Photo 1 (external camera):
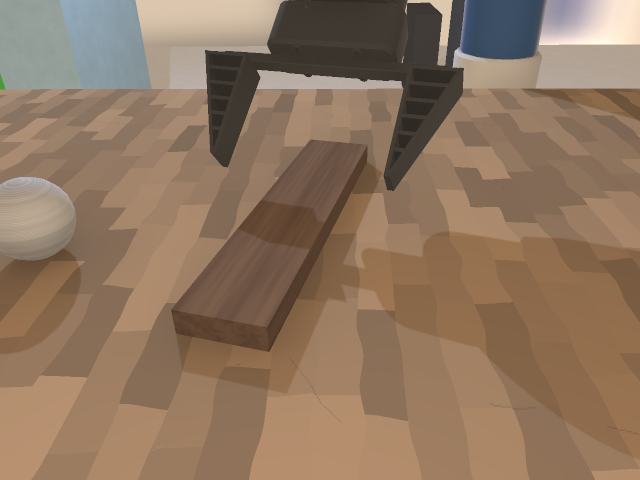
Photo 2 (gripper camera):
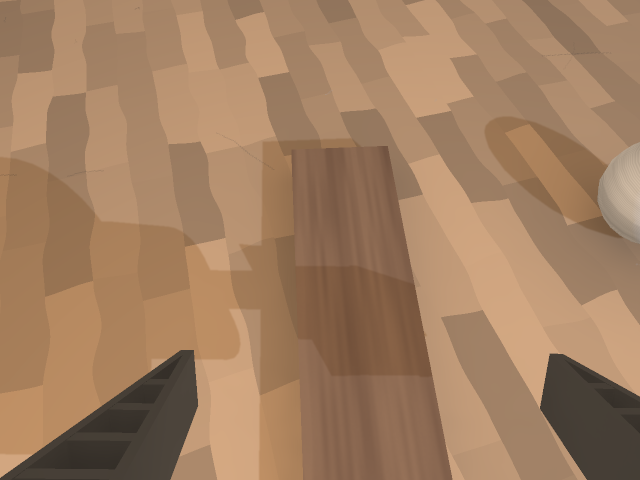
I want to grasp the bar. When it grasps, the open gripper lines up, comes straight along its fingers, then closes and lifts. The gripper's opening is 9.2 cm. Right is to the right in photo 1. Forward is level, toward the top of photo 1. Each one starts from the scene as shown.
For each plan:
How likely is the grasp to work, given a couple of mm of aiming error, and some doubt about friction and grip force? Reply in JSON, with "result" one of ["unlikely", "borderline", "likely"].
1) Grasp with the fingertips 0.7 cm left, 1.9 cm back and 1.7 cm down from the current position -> {"result": "likely"}
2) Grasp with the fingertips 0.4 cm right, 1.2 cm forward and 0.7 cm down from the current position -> {"result": "unlikely"}
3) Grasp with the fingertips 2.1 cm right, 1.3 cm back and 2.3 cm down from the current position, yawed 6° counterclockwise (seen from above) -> {"result": "borderline"}
